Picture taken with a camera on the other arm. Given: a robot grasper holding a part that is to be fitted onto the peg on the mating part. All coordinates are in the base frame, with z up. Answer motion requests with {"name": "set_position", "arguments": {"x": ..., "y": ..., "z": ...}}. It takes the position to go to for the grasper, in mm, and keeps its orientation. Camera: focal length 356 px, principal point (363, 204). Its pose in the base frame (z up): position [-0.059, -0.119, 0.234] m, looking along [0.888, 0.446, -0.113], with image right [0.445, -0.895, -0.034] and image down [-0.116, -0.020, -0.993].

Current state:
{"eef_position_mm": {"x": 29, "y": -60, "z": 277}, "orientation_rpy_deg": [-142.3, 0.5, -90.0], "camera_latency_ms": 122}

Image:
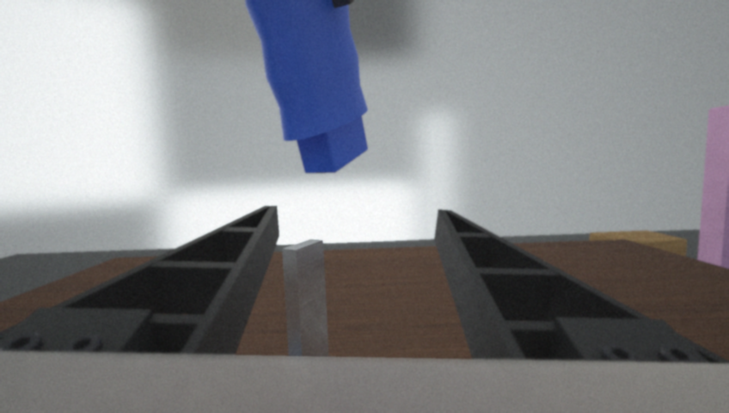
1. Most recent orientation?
[-142.3, 0.5, -90.0]

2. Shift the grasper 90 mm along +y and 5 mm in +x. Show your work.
Now at {"x": 29, "y": -60, "z": 277}
Move by {"x": 5, "y": 90, "z": 0}
x: 29 + 5 = 34
y: -60 + 90 = 30
z: 277 + 0 = 277
Final answer: {"name": "set_position", "arguments": {"x": 34, "y": 30, "z": 277}}
